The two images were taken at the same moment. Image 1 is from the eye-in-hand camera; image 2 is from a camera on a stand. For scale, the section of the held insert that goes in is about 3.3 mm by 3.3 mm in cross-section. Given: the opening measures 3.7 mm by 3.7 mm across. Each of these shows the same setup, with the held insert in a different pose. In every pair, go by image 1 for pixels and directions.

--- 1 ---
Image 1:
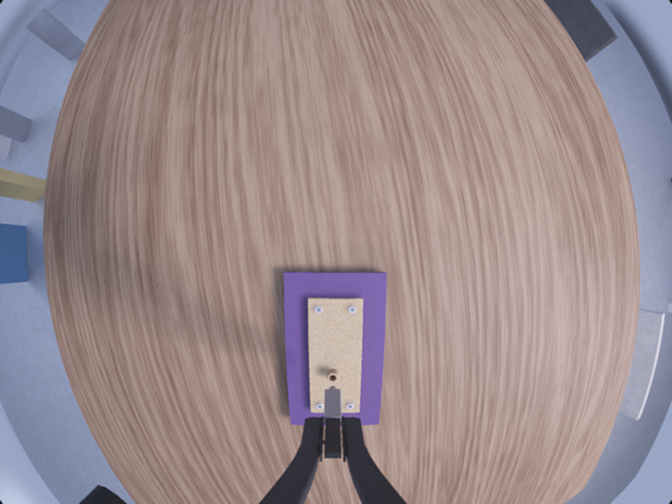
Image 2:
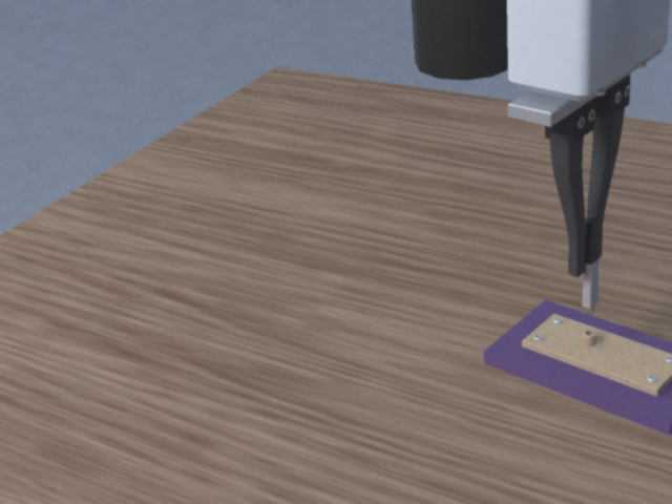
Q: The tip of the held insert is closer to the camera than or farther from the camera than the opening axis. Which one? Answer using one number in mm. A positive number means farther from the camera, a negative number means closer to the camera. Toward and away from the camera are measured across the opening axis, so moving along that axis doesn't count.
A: 0.0

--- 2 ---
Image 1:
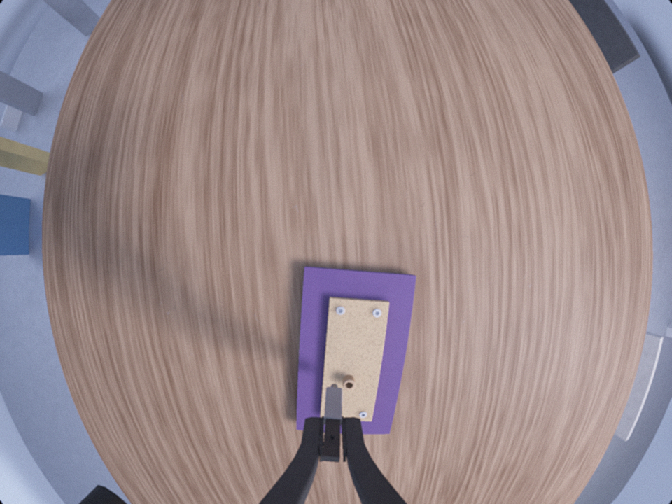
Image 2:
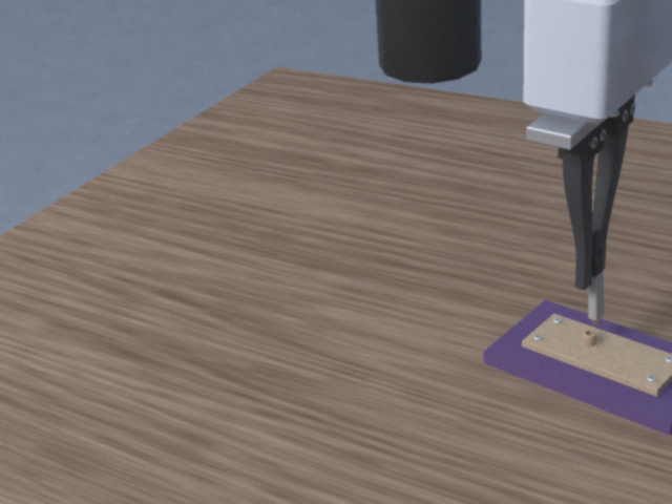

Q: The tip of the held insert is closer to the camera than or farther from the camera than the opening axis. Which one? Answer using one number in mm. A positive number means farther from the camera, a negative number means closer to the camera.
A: -0.3

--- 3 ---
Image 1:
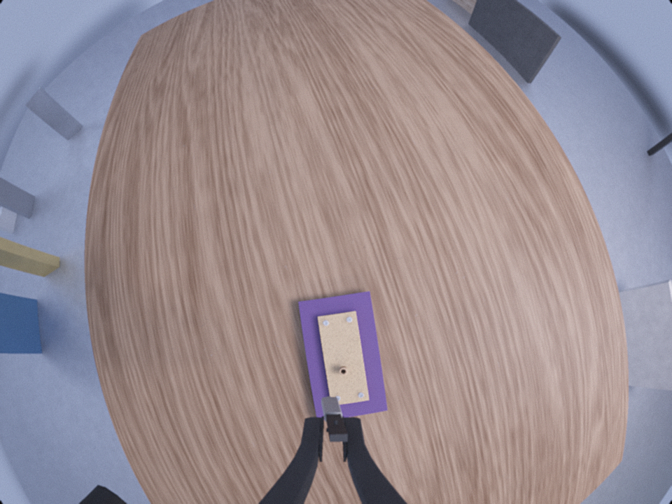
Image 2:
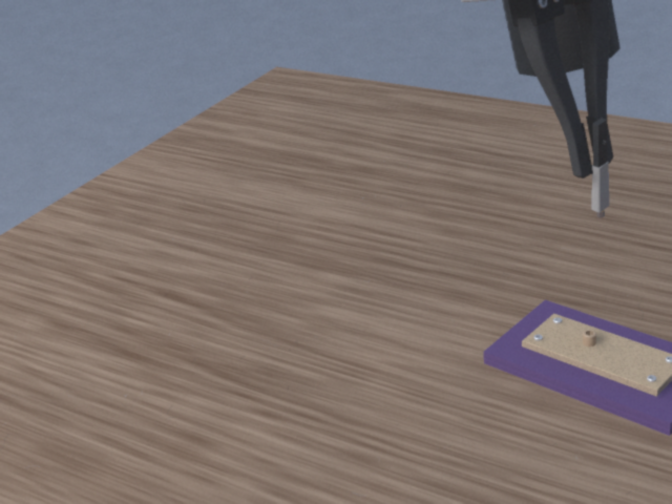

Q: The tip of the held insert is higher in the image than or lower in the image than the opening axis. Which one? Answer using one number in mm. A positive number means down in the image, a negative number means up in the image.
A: 1.2

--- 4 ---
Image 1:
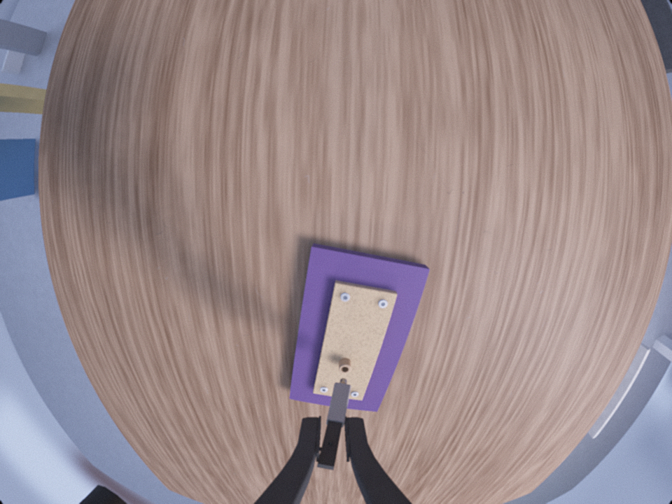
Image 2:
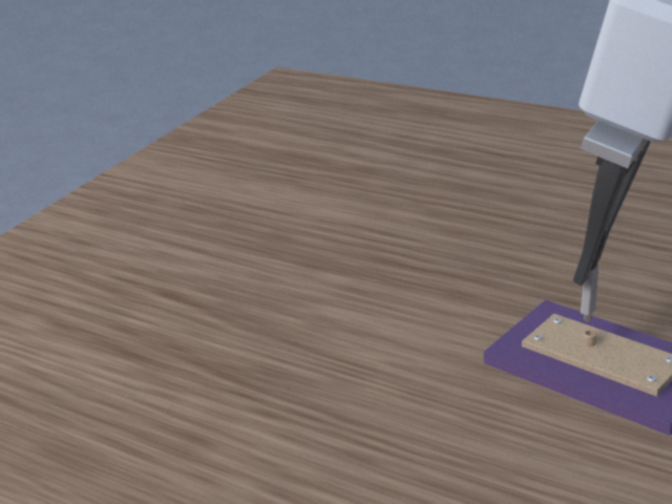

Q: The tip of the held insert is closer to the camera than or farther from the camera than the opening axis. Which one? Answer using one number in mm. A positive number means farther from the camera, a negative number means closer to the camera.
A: 1.5

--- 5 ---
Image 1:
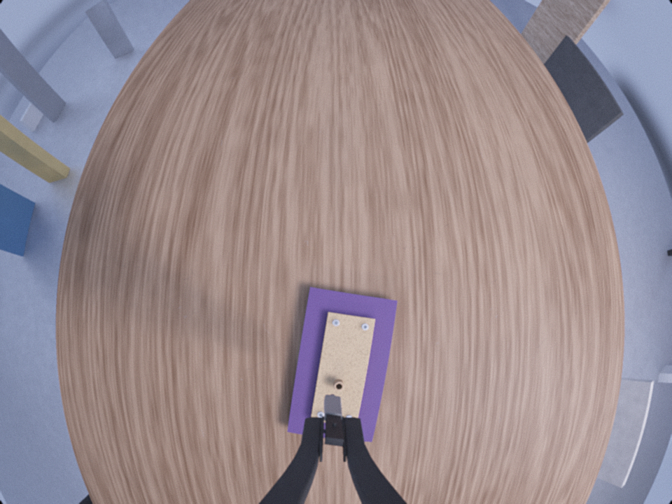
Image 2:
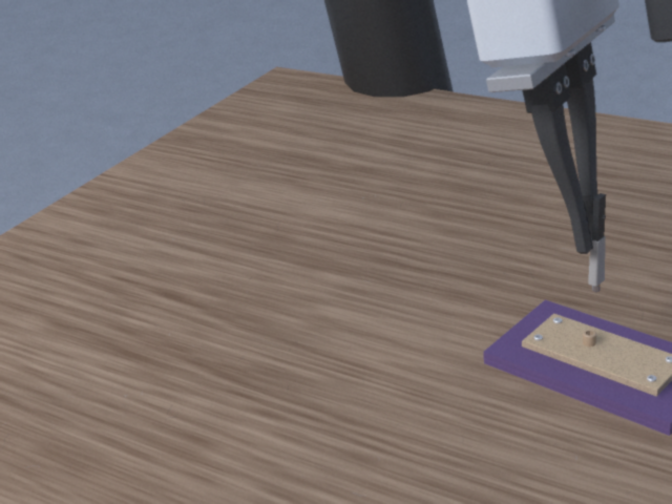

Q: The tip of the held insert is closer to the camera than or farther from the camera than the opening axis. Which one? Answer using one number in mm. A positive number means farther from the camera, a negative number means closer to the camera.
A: -1.5
